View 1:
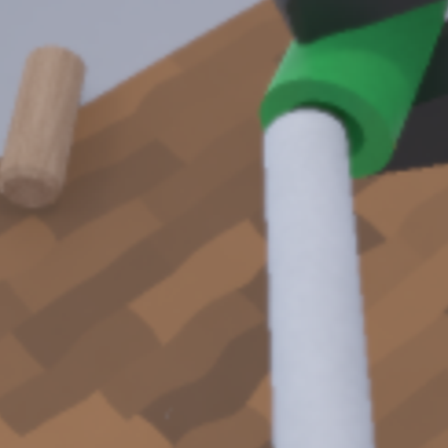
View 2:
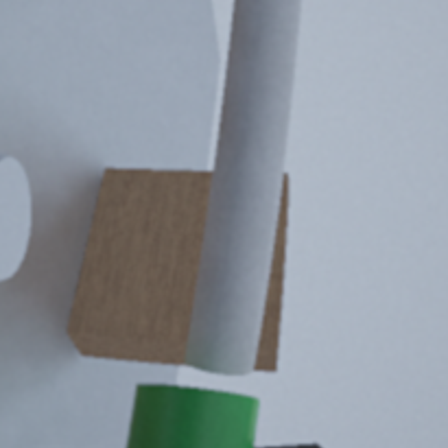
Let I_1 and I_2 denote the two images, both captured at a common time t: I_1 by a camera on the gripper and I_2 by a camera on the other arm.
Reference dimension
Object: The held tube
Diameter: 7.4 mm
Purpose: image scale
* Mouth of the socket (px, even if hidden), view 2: (198, 393)
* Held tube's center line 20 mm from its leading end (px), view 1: (316, 315)
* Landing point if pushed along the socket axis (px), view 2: (214, 396)
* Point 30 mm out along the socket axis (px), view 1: (208, 391)
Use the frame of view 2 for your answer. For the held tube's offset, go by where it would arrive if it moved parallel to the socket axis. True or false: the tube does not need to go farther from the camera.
True
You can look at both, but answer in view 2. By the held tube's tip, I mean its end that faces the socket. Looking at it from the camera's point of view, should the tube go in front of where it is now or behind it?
front
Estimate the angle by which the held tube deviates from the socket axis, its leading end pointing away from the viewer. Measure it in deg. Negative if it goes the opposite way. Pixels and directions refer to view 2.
21
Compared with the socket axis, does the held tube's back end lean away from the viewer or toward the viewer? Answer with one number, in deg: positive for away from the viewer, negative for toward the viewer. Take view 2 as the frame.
-21
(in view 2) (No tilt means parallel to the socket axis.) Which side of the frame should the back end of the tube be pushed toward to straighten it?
Left
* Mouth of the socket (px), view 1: (325, 130)
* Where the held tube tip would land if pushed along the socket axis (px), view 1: (316, 115)
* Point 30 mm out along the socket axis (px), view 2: (229, 134)
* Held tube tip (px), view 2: (218, 366)
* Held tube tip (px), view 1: (305, 140)
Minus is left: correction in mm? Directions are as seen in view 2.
-2 mm
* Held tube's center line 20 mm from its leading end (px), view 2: (247, 179)
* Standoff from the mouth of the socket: 3 mm
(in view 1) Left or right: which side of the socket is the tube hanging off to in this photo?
left
